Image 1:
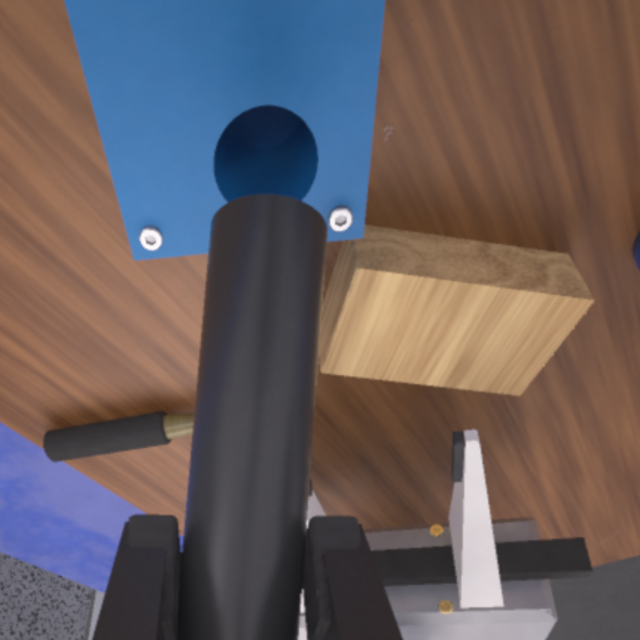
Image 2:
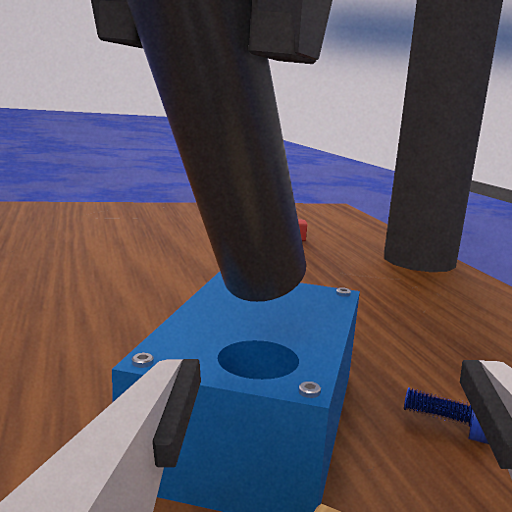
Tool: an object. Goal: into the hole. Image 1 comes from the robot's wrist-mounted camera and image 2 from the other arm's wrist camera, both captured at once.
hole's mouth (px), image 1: (265, 166)
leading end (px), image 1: (268, 231)
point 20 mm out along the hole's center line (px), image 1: (267, 217)
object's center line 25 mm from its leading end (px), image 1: (257, 365)
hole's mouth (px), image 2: (258, 358)
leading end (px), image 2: (264, 269)
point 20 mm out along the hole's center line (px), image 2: (263, 288)
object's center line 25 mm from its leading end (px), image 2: (243, 190)
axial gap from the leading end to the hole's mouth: 0.0250 m
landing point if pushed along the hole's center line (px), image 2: (258, 358)
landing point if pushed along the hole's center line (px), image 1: (265, 166)
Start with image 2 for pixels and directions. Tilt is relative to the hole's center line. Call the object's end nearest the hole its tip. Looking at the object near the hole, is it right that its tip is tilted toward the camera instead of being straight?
No
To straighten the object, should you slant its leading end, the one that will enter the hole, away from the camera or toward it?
toward
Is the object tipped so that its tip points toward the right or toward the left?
Its tip points toward the right.
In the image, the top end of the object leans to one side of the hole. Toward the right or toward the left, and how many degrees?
Toward the left, 13°
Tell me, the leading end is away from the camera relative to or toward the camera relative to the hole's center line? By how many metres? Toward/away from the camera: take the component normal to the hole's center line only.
0.0000 m
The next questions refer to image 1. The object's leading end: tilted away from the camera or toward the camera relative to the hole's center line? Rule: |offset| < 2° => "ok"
toward
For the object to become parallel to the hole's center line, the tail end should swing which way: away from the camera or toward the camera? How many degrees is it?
29° toward
